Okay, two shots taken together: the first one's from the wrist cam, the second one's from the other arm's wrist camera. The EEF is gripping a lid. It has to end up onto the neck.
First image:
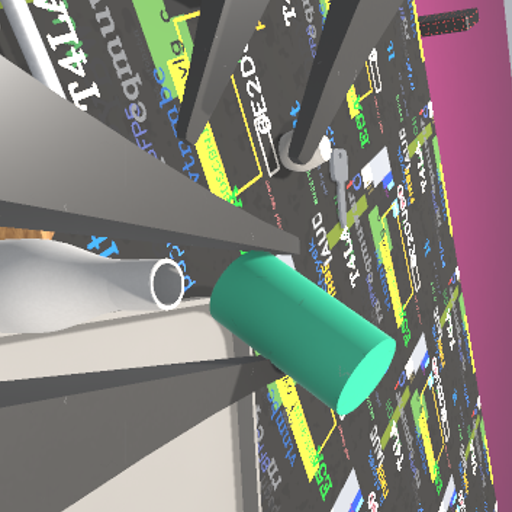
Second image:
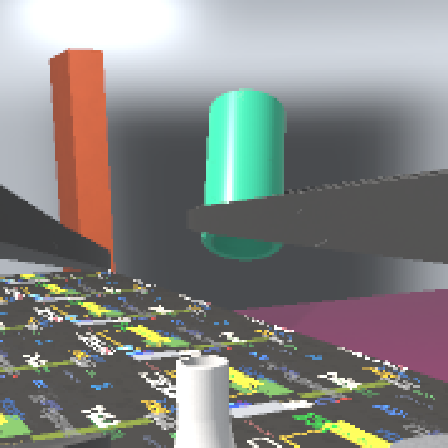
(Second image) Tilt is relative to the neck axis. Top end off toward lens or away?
away

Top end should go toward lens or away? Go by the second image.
toward
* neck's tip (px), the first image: (168, 284)
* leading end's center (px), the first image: (241, 284)
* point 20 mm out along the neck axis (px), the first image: (249, 283)
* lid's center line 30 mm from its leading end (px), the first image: (365, 375)
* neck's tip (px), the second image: (202, 361)
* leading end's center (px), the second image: (242, 243)
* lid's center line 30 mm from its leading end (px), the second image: (247, 115)
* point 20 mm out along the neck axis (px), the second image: (199, 264)
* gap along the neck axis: 24.1 mm
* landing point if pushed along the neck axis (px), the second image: (244, 360)
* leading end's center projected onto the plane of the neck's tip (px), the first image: (138, 286)
